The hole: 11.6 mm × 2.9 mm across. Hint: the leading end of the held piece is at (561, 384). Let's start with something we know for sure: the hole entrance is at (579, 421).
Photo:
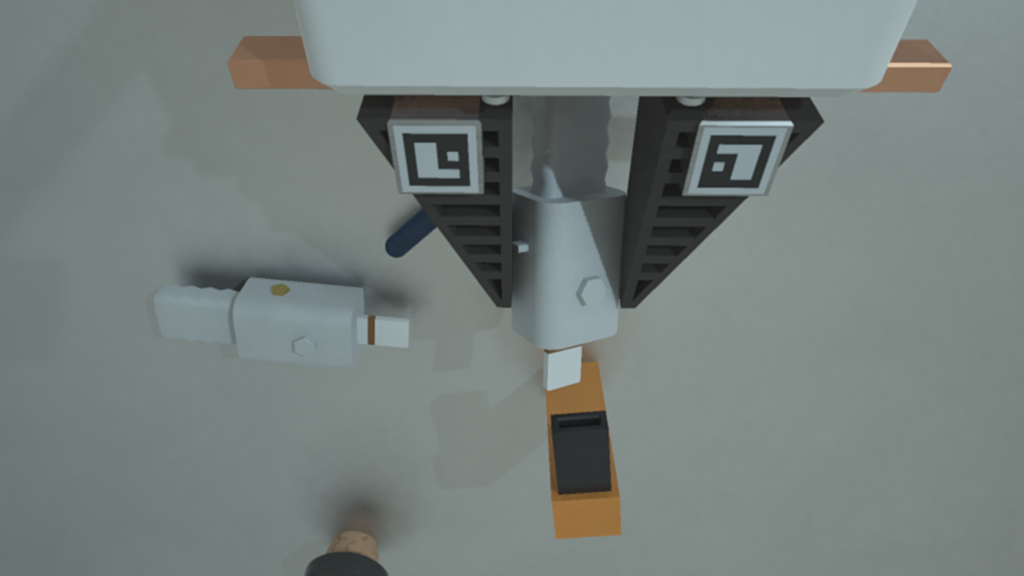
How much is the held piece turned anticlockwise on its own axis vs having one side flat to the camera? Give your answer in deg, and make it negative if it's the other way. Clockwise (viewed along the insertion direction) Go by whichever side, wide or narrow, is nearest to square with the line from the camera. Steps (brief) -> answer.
Across its tip, its midline runs from (546, 389) to (577, 380)
Square to the camera, that would run from (543, 383) to (580, 385)
So it's rolled about 35° anticlockwise
So: 35
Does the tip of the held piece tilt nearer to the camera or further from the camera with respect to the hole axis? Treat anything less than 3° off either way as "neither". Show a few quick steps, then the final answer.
If it were straight, the held piece would be seen about 48° from end-on
It's seen about 61° from end-on
Its back end leans 61 - 48 = 13° further from the camera, so its tip points nearer to the camera
So: nearer
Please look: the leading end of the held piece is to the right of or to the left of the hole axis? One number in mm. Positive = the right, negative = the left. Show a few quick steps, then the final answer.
Tip at (561, 384), hole at (579, 421)
Gap along the axis ≈ 9.9 mm
Pushed straight in, it lands at (564, 410)
Its miss has a component of 13.8 px to the left
Scale that way ≈ 3.52 px/mm
Offset = 13.8 / 3.52 = 3.9 mm
So: -3.9
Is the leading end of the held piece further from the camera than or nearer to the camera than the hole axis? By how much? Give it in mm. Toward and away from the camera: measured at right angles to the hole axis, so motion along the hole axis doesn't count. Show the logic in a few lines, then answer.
Tip at (561, 384), hole at (579, 421)
Gap along the axis ≈ 9.9 mm
Pushed straight in, it lands at (564, 410)
Its miss has a component of 12.1 px further from the camera
Scale that way ≈ 2.52 px/mm
Offset = 12.1 / 2.52 = 4.8 mm
So: further, 4.8 mm
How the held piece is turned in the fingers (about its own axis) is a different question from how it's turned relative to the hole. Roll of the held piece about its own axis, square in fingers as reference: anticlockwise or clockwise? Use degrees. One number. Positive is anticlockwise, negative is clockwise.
30
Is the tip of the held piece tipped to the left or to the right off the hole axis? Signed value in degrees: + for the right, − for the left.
-6
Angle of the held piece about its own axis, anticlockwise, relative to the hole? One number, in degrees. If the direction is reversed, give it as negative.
30
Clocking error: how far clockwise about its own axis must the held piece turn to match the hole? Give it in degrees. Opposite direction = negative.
30
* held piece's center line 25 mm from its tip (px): (564, 301)
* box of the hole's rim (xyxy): [558, 416, 600, 426]
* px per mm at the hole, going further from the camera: 2.6
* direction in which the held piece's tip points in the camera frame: [-0.01, 0.94, 0.35]
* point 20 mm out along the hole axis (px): (574, 367)
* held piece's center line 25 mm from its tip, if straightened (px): (554, 312)
